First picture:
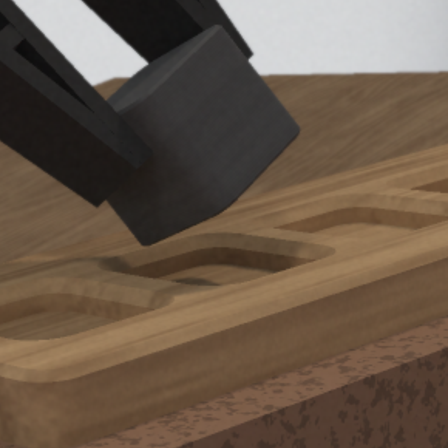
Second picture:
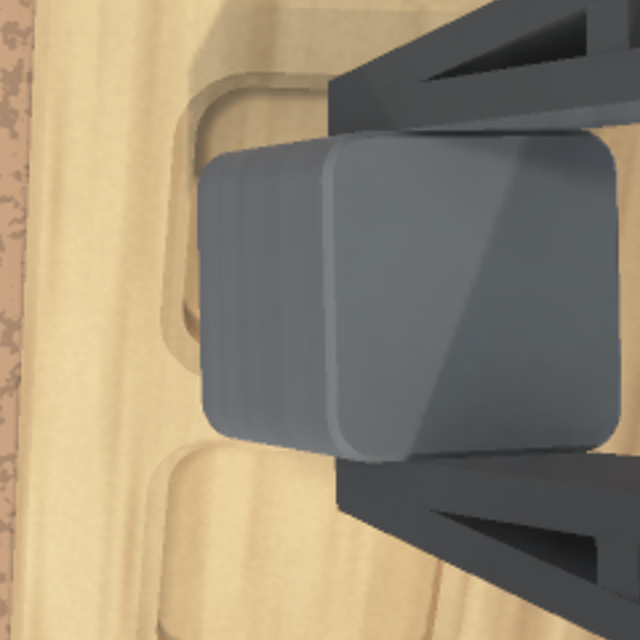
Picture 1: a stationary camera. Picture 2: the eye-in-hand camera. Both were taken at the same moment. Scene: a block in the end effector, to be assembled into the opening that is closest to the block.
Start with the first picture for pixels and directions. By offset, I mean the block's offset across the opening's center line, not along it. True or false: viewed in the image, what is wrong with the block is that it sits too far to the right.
True
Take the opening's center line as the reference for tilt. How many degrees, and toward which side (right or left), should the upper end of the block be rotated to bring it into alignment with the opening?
33° to the right
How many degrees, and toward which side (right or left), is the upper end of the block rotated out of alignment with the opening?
33° to the left
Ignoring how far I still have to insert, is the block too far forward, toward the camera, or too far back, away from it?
It's too far forward.
